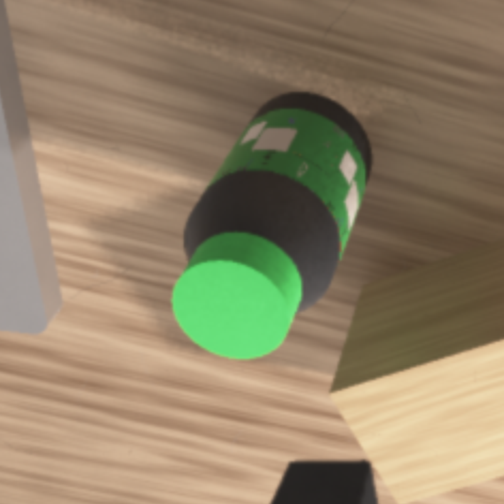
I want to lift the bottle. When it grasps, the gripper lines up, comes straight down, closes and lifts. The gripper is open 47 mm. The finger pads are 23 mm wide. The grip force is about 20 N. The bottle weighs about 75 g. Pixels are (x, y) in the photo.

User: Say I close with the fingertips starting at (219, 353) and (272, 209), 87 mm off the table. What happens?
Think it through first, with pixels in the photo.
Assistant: Way in: clear.
The fingers overlap it by 12 mm from their tips.
Width at the pads: 27 mm
Once gripped, the pads press on it head-on.
Weight: about 75 g
Center of mass: (280, 213), 0 mm horizontally from the middle of where it's gripped
The pads can hold that.
Answer: It's held firmly, and lifts cleanly.
